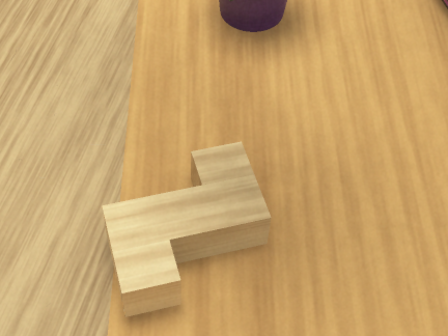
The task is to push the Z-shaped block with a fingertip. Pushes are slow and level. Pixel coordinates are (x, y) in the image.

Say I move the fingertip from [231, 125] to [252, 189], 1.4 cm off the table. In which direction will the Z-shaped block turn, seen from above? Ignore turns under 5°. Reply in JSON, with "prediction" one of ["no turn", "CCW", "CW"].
{"prediction": "CW"}
